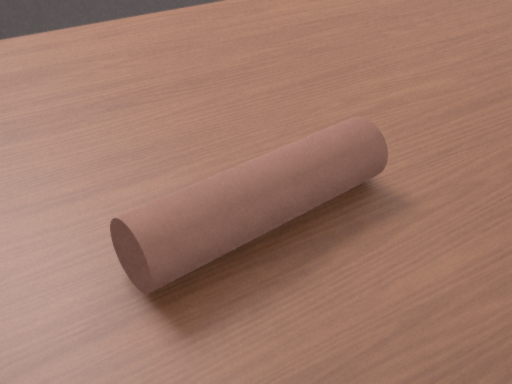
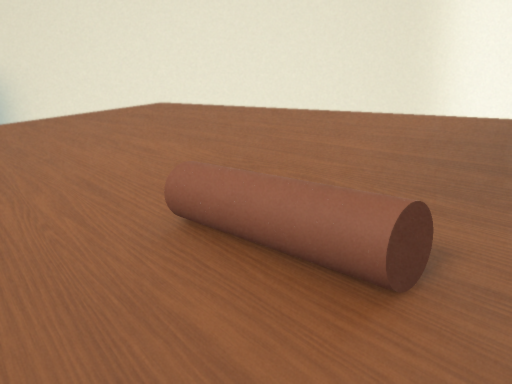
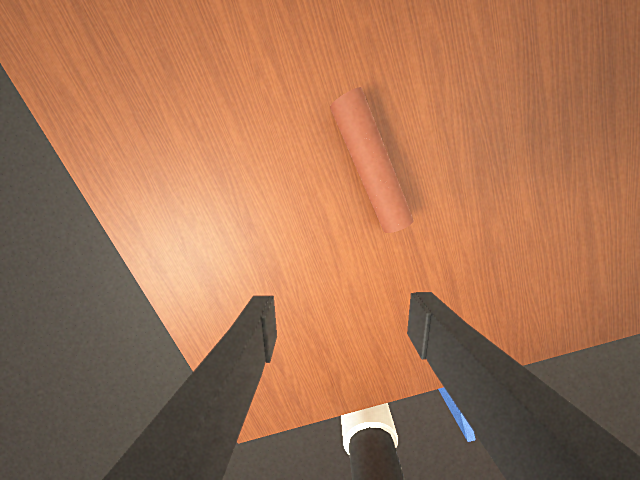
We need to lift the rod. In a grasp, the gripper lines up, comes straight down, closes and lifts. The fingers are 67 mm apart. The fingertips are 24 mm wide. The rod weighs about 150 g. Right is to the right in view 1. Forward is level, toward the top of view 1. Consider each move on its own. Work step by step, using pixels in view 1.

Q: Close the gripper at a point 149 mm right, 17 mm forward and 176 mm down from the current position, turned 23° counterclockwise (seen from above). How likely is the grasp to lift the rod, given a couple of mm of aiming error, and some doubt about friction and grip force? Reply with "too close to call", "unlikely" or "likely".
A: Open fingertips: [325, 130] and [407, 178]
Their height above the table: 14 mm
Way in: clear.
The fingers overlap it by 23 mm from their tips.
Width at the pads: 36 mm
Once gripped, the pads press on it head-on.
Weight: about 150 g
Center of mass: [262, 194], 74 mm horizontally from the middle of where it's gripped
The pads can hold that.
Answer: likely

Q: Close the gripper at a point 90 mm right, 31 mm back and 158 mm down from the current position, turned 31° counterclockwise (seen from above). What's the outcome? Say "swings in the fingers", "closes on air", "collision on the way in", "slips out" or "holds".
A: Open fingertips: [222, 146] and [318, 200]
Their height above the table: 32 mm
Way in: clear.
The fingers overlap it by 5 mm from their tips.
They meet a corner or a slope.
That's too steep for friction to hold.
Answer: slips out

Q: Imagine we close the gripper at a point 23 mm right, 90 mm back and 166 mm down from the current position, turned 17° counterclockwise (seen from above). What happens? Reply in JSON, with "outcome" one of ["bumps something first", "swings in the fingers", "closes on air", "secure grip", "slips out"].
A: Open fingertips: [86, 219] and [141, 312]
Their height above the table: 24 mm
Way in: clear.
The fingers overlap it by 13 mm from their tips.
They meet a corner or a slope.
That's too steep for friction to hold.
Answer: {"outcome": "slips out"}
